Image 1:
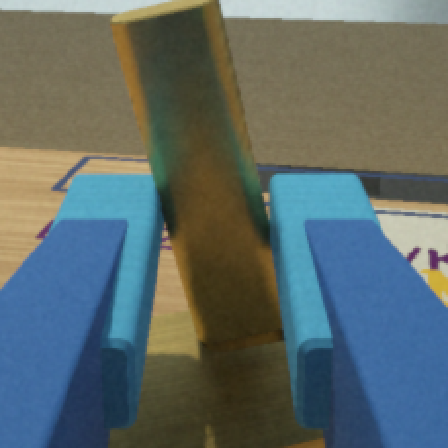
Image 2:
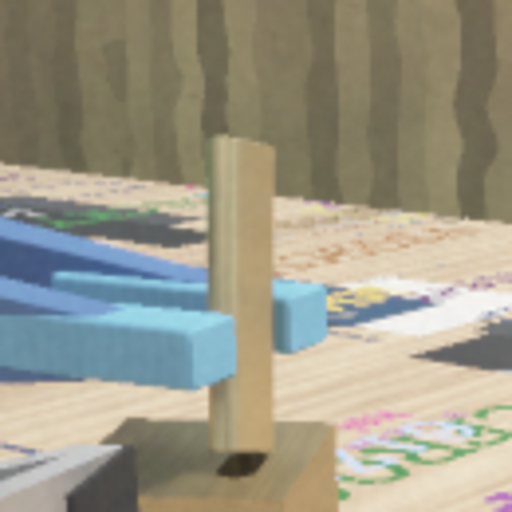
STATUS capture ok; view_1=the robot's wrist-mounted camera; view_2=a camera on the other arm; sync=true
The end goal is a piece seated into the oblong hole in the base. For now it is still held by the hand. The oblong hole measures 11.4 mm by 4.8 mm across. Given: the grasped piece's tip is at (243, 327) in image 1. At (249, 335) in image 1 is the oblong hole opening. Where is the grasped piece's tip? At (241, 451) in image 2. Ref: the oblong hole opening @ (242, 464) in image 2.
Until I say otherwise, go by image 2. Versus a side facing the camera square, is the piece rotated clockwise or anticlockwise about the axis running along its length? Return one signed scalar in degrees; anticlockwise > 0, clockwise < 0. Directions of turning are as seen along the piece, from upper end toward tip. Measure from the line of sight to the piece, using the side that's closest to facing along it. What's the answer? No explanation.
-32.6

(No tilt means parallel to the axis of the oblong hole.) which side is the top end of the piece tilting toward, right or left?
right

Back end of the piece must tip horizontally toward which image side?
Left

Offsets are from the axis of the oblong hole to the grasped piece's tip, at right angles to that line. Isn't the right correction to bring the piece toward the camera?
Yes

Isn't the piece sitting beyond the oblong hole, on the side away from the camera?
Yes

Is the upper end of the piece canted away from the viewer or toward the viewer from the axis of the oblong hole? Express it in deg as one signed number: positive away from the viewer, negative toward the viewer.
13.5

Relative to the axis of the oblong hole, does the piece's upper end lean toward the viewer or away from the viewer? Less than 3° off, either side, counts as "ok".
away

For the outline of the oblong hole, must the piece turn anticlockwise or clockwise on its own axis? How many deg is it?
anticlockwise, 19.9°
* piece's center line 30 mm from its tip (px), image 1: (180, 74)
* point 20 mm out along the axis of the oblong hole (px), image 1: (252, 165)
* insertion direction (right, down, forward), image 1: [0.00, 0.95, 0.31]
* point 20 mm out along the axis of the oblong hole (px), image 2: (235, 299)
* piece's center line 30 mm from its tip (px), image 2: (240, 200)
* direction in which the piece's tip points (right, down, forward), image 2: [-0.01, 1.00, 0.05]
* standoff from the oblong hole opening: 1.3 mm
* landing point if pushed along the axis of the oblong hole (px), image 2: (241, 462)
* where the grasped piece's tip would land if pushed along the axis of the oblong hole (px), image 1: (243, 337)

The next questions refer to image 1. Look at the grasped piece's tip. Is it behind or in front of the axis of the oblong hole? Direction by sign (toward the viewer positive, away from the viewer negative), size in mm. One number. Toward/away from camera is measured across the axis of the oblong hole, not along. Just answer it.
0.6

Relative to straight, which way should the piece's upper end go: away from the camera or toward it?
Its upper end should go away from the camera.

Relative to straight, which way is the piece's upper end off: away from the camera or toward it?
Its upper end is off toward the camera.
